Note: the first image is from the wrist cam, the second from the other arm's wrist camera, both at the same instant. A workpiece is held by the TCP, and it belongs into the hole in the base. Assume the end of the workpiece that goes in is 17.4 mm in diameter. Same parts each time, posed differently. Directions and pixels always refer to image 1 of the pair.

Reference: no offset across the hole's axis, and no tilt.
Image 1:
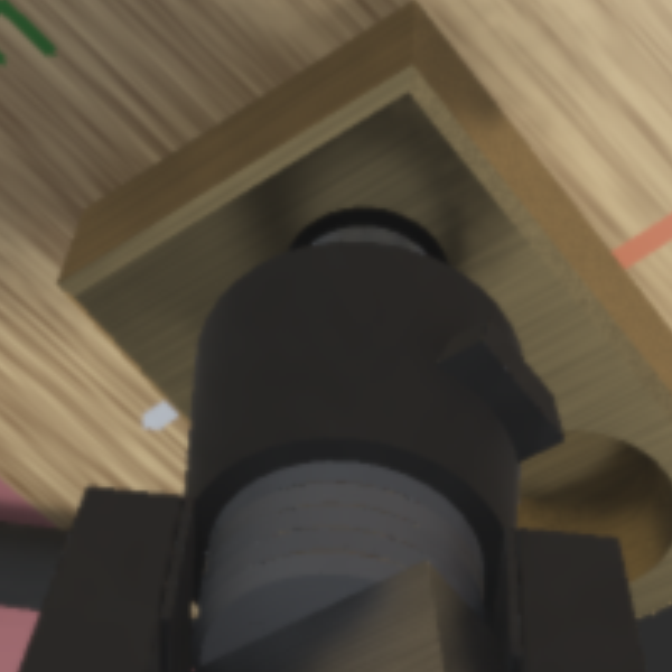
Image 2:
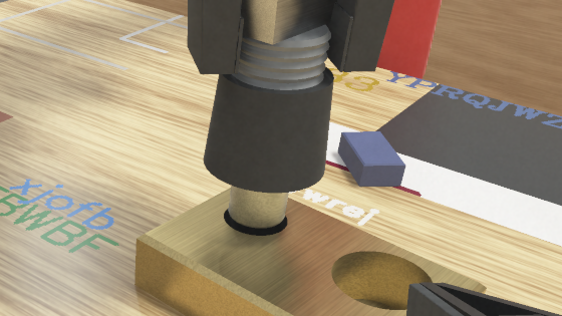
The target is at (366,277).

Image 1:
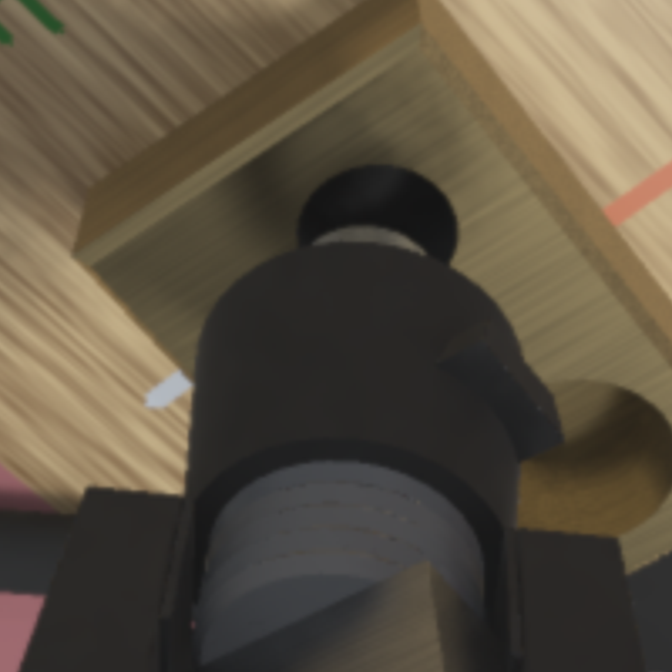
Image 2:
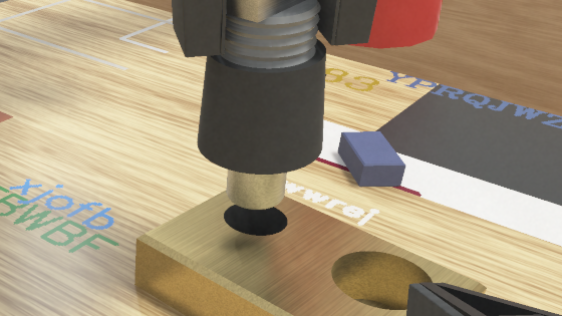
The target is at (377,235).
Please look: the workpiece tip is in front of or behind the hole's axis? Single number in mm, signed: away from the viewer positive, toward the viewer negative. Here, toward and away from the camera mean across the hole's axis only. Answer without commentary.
+1.1
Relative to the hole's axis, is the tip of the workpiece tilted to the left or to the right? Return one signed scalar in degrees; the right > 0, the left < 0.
+4
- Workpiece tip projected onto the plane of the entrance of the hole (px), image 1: (363,243)
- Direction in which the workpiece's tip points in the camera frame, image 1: [0.12, -0.48, 0.87]

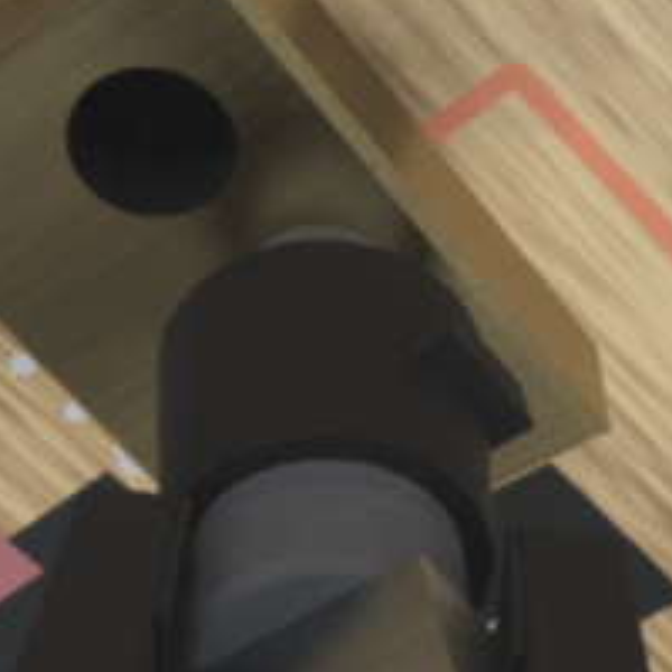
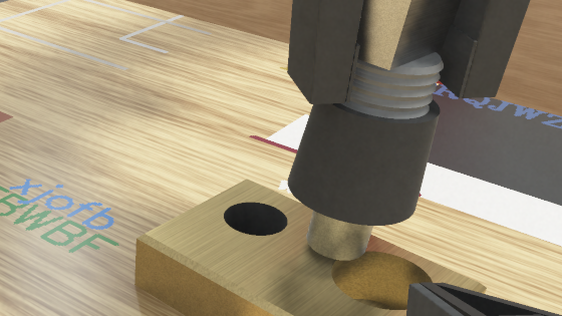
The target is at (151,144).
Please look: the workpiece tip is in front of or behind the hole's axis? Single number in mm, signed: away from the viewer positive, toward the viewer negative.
+14.4
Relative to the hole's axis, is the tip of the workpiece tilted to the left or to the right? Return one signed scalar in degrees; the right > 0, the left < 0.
-4
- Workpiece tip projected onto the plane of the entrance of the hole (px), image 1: (318,279)
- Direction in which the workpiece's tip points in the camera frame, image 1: [0.03, -0.48, 0.87]

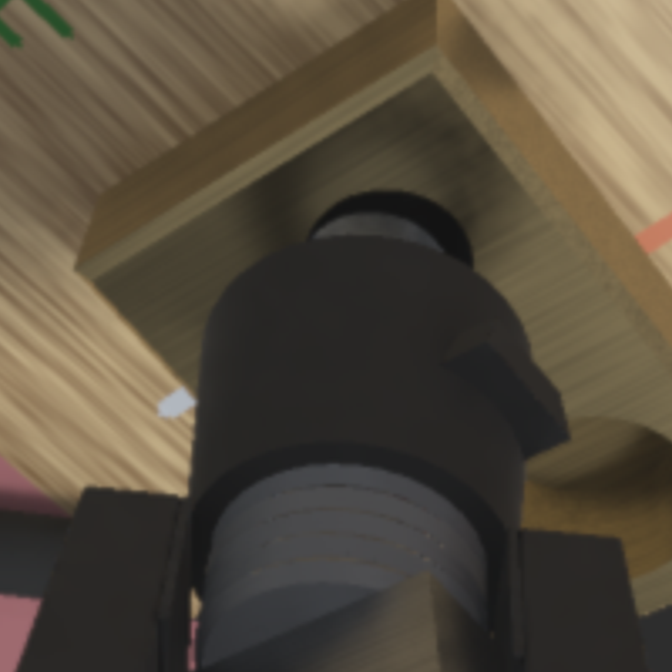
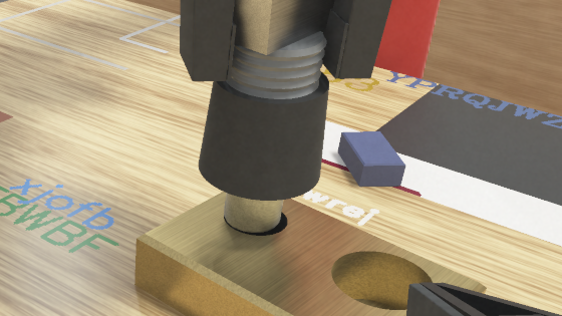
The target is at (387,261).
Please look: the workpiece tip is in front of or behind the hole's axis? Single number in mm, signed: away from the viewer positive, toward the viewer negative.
+0.8
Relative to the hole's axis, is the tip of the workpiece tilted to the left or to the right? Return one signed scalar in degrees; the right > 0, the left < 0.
+1
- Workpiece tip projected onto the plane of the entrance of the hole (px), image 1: (374,266)
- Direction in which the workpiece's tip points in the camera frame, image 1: [0.13, -0.52, 0.84]
